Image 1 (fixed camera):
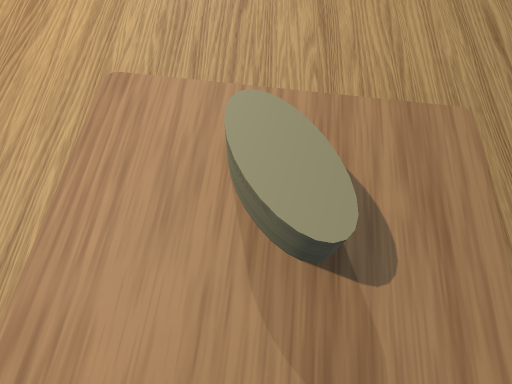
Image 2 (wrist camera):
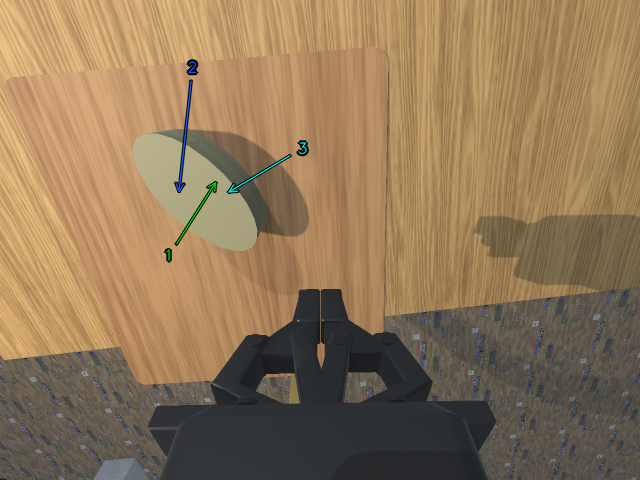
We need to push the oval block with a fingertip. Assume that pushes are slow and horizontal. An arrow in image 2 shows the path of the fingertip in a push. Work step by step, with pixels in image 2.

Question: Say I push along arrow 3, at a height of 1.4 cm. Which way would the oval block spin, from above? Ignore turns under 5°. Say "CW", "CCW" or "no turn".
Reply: Center of mass: (208, 189)
Path: (290, 155) to (229, 191)
Looking along the push, its line passes 0.9 cm left of the center of mass.
Pushing on the left turns it clockwise.
Answer: CW
